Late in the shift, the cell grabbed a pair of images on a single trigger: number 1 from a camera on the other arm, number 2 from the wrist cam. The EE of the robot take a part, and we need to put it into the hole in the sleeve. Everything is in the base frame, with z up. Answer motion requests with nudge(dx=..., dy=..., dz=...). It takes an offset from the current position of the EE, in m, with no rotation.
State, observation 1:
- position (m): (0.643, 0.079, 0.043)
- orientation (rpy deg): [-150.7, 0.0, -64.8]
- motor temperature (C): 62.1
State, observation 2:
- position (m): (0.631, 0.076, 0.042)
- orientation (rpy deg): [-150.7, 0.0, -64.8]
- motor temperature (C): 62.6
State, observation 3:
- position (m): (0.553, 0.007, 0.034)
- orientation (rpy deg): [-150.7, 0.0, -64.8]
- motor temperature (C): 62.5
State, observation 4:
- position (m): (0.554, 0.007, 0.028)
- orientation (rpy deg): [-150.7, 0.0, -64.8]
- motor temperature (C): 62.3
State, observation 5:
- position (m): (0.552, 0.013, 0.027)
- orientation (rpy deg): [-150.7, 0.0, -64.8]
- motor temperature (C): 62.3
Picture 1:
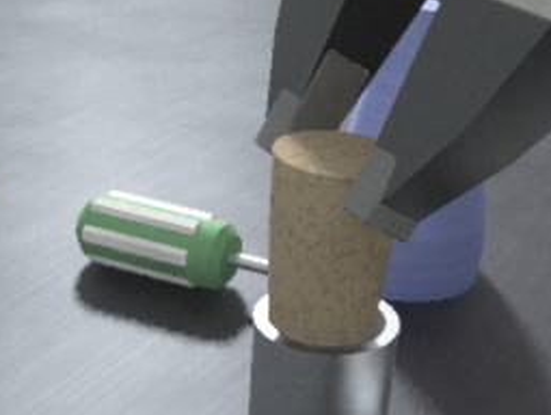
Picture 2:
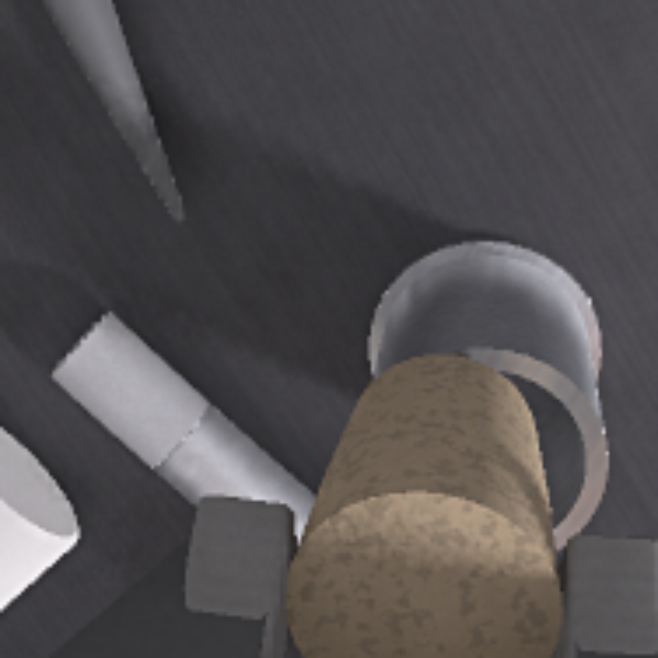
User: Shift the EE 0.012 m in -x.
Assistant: nudge(dx=-0.012, dy=0.000, dz=0.000)
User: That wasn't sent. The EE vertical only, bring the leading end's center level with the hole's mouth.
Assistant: nudge(dx=0.000, dy=0.000, dz=-0.004)
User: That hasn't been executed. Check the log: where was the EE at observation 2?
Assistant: (0.631, 0.076, 0.042)
